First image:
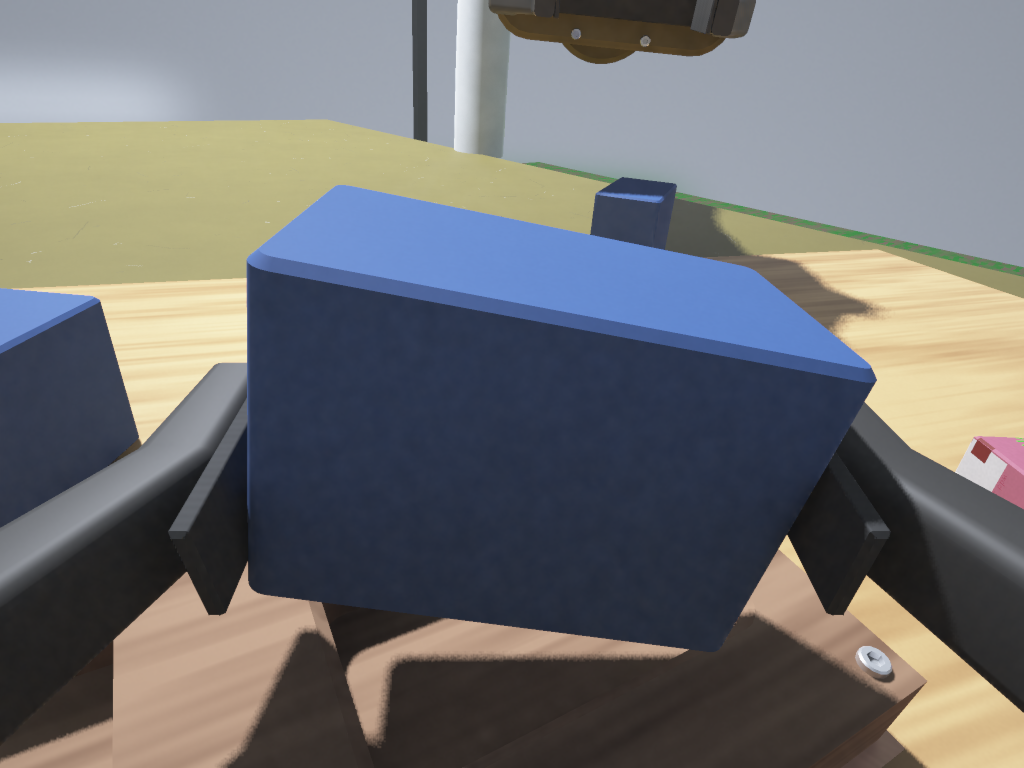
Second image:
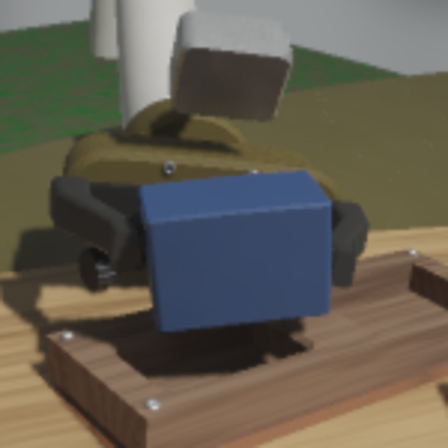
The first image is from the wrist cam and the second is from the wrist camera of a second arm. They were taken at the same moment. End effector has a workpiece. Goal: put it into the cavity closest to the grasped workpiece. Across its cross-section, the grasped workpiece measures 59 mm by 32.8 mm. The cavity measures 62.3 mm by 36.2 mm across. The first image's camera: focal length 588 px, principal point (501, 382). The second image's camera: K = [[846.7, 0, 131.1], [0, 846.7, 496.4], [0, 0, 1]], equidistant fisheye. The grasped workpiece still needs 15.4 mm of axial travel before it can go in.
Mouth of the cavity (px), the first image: (535, 590)
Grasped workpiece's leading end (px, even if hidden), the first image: (493, 533)
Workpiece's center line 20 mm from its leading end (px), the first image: (524, 417)
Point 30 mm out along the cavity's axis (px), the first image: (562, 446)
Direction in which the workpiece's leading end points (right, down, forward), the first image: [-0.20, 0.86, 0.47]
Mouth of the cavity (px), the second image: (213, 345)
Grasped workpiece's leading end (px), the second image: (237, 302)
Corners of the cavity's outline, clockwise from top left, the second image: (111, 346), (251, 308), (313, 346), (168, 390)
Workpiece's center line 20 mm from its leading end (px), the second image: (234, 250)
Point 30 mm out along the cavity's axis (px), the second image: (217, 266)
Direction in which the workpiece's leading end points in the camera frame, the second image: [0.11, 0.75, 0.65]
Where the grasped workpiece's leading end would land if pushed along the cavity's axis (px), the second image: (235, 341)
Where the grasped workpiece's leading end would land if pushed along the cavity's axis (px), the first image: (485, 601)
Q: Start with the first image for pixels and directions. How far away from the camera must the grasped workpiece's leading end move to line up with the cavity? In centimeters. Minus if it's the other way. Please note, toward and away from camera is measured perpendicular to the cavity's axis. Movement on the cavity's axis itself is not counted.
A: 0.38
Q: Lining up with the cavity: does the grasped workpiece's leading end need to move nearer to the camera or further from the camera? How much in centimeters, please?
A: 0.38 cm further
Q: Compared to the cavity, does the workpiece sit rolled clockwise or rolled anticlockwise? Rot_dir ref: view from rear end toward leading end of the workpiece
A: Clockwise
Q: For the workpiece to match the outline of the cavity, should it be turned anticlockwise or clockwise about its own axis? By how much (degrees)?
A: 28° anticlockwise
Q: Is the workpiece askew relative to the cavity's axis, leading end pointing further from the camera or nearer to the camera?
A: Nearer
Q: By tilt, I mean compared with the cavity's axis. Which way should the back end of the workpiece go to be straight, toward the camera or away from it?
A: Toward the camera, by 4°.
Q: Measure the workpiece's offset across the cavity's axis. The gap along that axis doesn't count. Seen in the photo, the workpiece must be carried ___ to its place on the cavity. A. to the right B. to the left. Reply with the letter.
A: A
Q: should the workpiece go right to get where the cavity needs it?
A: yes
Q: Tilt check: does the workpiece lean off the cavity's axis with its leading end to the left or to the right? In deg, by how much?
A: 6° left
